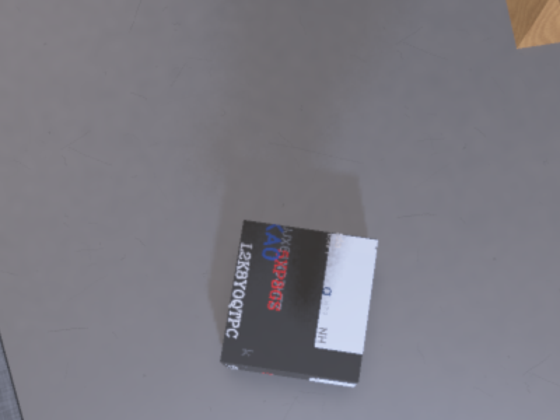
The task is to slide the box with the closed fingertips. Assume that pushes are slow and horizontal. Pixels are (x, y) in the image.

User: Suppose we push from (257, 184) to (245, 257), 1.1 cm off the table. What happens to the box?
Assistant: It slides, and turns counterclockwise by about 20° (seen from above).
